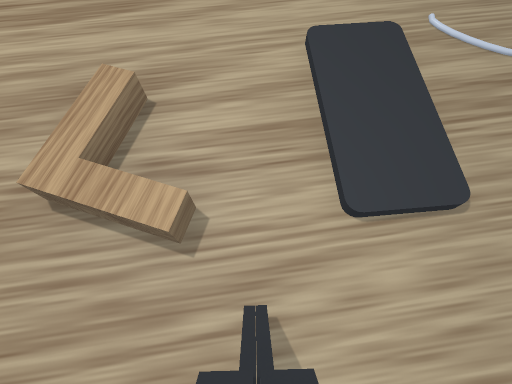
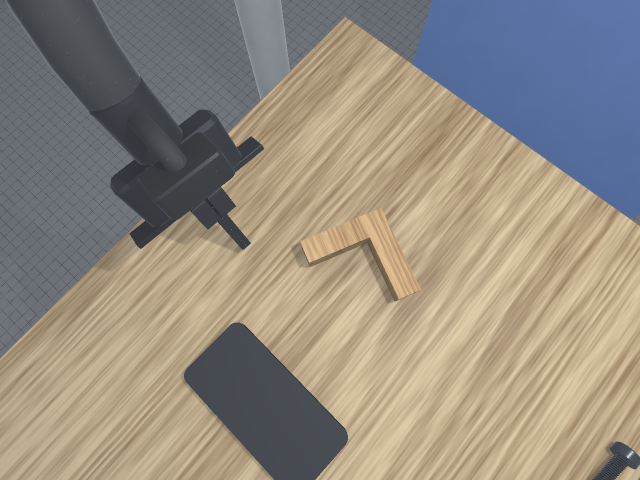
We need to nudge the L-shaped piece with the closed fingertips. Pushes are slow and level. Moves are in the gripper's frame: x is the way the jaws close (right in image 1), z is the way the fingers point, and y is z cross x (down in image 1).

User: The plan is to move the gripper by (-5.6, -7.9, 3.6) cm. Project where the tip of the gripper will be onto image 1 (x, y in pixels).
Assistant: (159, 166)

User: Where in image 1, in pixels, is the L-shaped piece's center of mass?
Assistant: (107, 160)

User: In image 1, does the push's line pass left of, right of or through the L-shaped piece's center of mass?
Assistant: Right of it

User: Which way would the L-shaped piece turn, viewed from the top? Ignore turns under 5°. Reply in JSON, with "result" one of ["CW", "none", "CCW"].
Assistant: {"result": "CCW"}
